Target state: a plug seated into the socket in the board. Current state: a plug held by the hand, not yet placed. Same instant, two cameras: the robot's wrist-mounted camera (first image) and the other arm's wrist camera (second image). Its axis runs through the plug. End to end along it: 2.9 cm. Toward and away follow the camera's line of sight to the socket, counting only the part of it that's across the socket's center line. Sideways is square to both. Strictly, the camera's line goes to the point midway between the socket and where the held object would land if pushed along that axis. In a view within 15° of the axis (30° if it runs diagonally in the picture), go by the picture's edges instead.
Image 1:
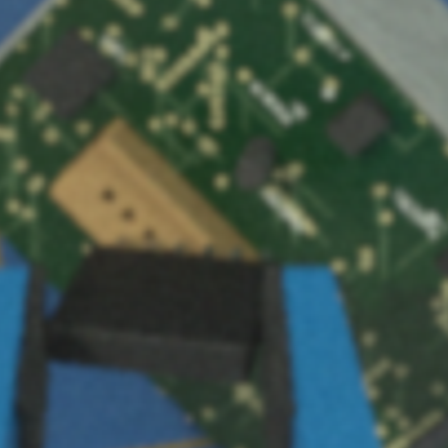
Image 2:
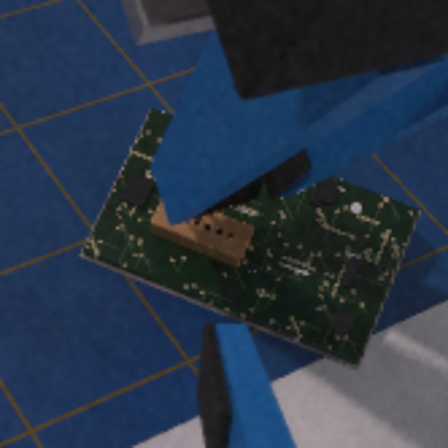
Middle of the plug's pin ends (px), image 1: (194, 247)
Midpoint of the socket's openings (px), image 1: (159, 246)
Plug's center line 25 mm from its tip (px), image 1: (152, 338)
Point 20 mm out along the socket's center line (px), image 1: (123, 316)
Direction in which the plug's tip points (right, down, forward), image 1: [0.19, -0.43, 0.88]
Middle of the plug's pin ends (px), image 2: (216, 213)
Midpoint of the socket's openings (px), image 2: (202, 224)
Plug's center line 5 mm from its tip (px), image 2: (218, 205)
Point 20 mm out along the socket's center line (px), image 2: (207, 194)
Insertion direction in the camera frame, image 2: [0.05, 0.29, 0.96]
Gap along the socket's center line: 2 mm
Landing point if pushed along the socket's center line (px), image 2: (216, 215)
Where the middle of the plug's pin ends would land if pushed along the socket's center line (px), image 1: (197, 241)

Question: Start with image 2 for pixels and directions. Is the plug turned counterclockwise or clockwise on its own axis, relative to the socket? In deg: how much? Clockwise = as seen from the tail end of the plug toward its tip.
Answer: Counterclockwise, 43°

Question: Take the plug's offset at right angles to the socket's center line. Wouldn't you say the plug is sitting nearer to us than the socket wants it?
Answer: No

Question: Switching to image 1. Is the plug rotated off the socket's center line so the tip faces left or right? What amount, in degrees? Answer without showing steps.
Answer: 0°

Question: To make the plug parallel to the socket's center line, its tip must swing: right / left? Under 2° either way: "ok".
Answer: ok
